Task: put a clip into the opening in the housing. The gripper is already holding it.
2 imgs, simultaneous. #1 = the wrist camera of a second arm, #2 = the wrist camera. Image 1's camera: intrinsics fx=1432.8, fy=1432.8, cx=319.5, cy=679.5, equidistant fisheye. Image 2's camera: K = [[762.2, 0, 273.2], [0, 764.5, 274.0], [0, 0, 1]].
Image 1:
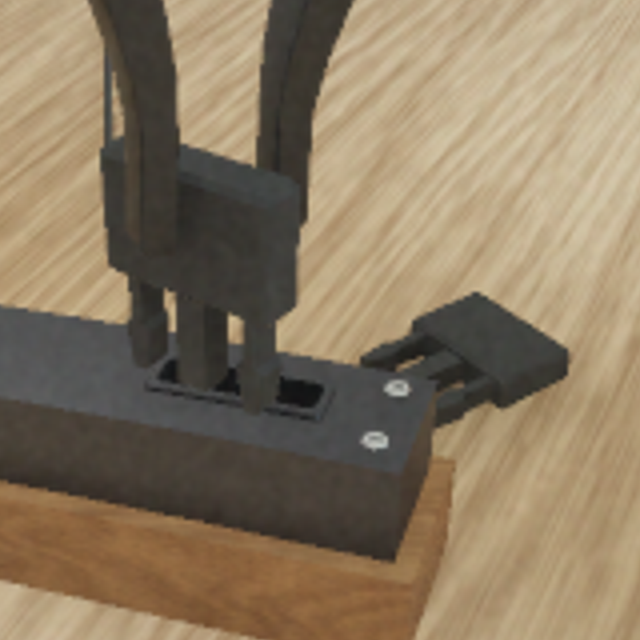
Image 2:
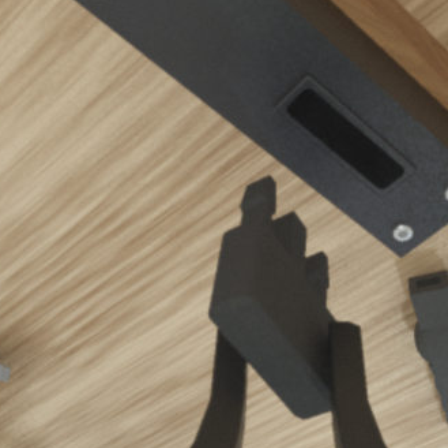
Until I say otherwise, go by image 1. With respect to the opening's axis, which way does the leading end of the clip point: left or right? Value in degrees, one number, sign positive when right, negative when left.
0

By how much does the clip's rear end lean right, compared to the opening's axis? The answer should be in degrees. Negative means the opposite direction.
0

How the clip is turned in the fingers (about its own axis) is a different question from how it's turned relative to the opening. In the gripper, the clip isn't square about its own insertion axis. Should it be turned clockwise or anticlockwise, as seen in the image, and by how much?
clockwise, 31°

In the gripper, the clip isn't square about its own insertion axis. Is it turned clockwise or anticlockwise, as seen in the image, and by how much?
anticlockwise, 31°

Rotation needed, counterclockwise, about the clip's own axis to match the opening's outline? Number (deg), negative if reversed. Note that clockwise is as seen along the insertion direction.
+18

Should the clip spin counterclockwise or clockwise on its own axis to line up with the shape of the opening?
counterclockwise

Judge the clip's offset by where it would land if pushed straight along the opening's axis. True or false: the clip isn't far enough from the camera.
True

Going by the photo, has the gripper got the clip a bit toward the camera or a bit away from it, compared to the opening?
A bit toward the camera, 14.8 mm.
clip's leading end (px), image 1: (204, 381)
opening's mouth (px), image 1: (240, 382)
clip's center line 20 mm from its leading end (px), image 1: (199, 266)
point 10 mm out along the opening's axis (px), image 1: (239, 331)
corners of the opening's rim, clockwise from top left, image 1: (169, 356), (326, 385), (314, 410), (153, 380)
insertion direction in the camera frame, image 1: [-0.02, 0.67, 0.74]
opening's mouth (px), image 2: (347, 141)
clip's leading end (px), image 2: (288, 223)
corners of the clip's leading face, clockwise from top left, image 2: (245, 185), (270, 174), (329, 258), (305, 268)
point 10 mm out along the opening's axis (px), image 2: (347, 170)
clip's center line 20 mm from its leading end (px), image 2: (282, 294)
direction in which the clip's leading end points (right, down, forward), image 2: [0.07, -0.66, 0.75]
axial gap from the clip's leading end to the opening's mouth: 11.3 mm
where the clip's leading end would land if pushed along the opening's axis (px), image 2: (291, 189)
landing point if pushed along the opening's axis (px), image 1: (206, 440)

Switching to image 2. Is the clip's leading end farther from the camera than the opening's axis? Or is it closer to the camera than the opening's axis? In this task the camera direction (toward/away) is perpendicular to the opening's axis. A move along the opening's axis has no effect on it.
farther

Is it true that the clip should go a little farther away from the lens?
No
